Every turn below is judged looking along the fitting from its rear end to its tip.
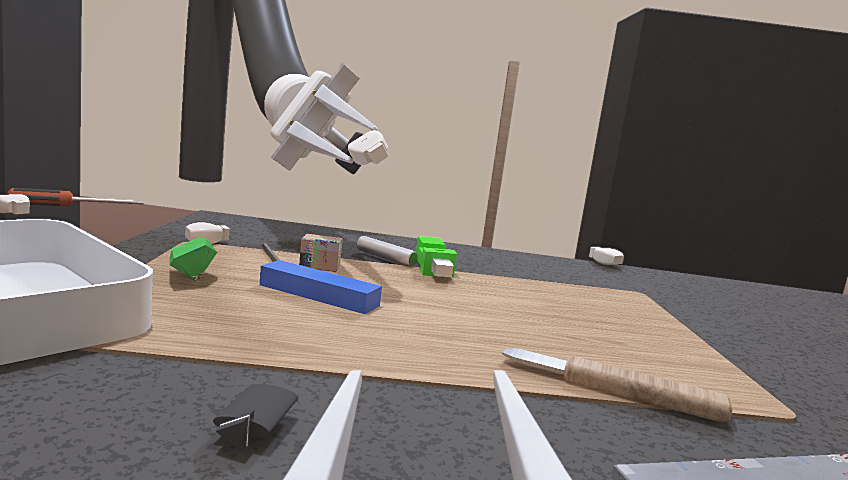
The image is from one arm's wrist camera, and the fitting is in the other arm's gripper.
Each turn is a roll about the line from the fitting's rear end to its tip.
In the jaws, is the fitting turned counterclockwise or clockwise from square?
counterclockwise
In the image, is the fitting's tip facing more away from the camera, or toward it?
toward
